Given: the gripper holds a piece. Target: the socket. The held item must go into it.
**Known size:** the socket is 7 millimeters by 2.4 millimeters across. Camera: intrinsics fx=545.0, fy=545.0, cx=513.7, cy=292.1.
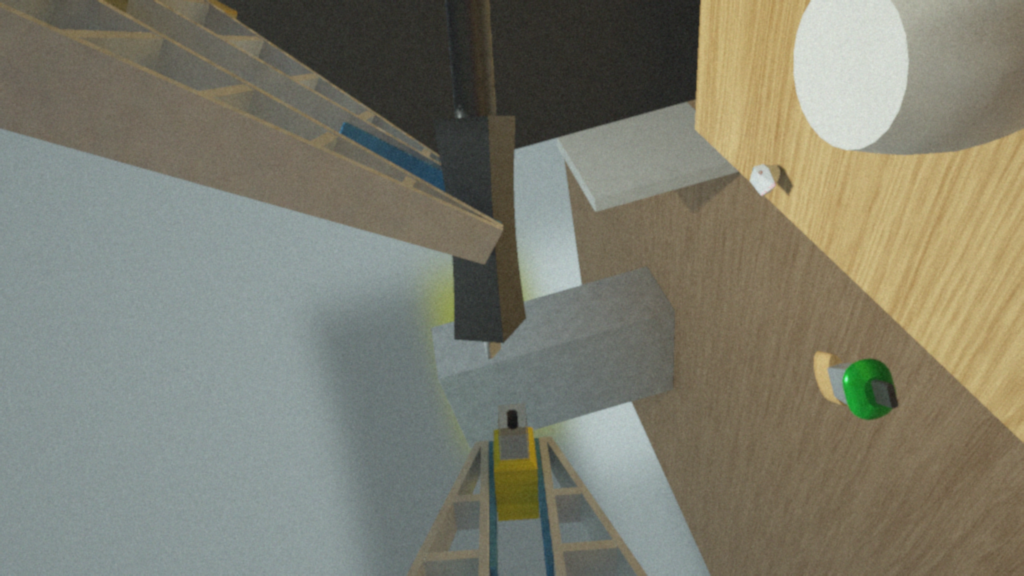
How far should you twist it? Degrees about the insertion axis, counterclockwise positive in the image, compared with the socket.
+21
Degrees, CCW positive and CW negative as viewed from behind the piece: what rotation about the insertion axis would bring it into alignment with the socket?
21°
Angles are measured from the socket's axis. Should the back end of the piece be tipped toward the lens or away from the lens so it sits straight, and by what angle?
Toward the lens, 8°
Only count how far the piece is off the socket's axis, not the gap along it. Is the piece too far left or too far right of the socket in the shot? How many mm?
Left, 3.0 mm
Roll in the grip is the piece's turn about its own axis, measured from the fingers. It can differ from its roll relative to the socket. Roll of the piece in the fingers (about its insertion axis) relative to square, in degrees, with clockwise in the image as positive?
21°
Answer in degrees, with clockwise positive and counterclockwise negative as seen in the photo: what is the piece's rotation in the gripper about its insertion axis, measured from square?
+21°
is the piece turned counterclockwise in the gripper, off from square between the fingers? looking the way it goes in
no
